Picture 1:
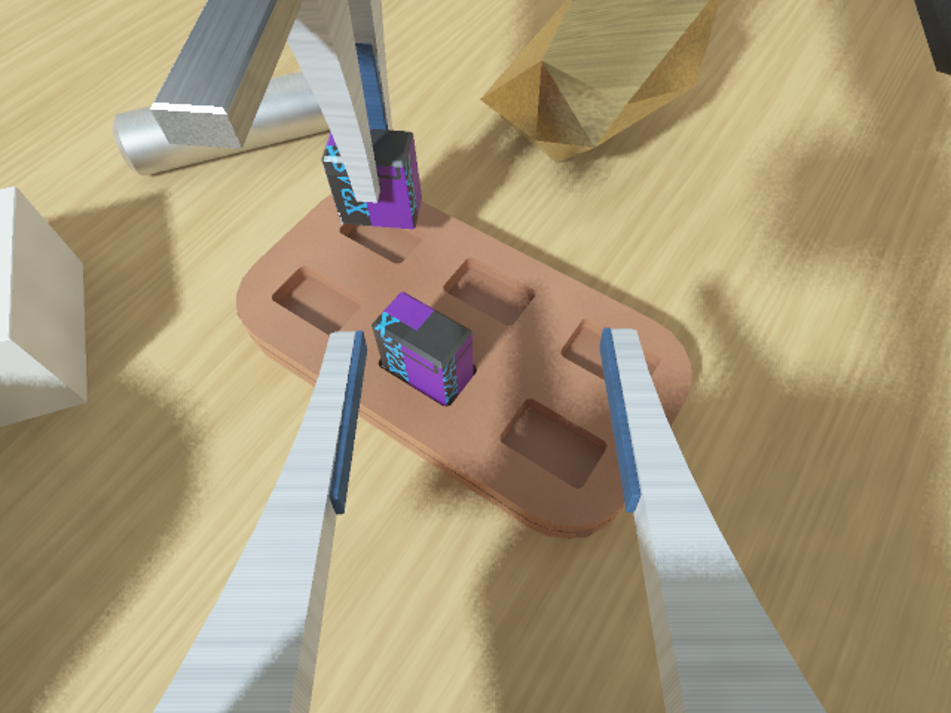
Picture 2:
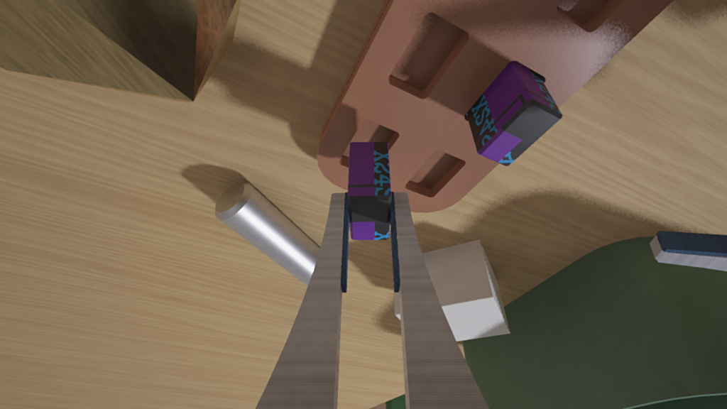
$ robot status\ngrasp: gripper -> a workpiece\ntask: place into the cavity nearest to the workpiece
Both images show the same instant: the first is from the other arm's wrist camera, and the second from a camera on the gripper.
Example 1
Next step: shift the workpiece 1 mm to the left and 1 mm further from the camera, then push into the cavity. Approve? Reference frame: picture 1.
Not yet. Turn the workpiece 27° clockwise, as seen from its tail end. Then make that move, and push it straight in.
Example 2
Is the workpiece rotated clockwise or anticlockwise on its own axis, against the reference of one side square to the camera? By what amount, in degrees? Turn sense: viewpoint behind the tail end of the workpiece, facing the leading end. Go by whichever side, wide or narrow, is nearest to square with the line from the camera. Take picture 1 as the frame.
Clockwise, 20°
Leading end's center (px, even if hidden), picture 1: (382, 211)
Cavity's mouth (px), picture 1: (382, 232)
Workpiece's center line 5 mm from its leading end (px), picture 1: (379, 198)
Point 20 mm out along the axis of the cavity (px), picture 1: (371, 177)
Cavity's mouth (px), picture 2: (367, 149)
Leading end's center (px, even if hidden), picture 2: (369, 164)
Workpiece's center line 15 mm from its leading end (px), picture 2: (369, 200)
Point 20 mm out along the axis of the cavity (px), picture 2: (367, 193)
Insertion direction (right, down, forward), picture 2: [0.02, -0.76, 0.65]
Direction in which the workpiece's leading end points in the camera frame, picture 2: [0.00, -0.77, 0.64]
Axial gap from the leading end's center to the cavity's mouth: 9 mm
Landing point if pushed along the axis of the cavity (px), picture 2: (369, 146)
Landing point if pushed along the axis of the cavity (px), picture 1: (386, 234)
